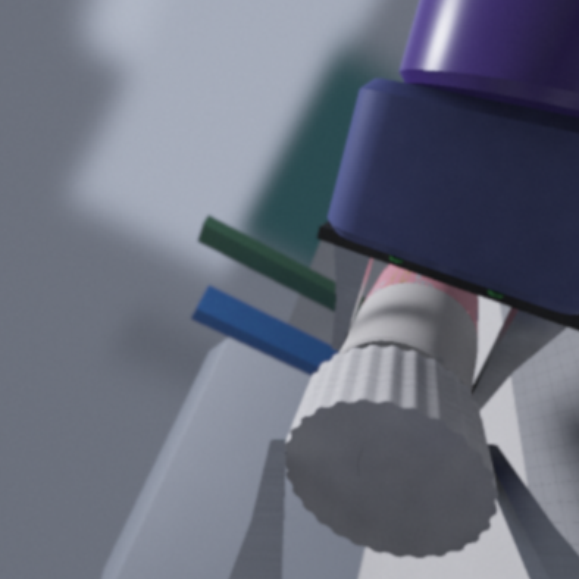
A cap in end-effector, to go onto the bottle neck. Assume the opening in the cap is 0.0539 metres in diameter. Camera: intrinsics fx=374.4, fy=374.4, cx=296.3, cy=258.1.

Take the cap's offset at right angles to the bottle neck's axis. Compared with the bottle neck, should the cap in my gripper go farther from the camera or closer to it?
It should go farther from the camera.
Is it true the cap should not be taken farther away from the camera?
No
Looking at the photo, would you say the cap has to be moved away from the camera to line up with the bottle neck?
Yes
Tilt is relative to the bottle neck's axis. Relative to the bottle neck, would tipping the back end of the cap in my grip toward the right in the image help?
No
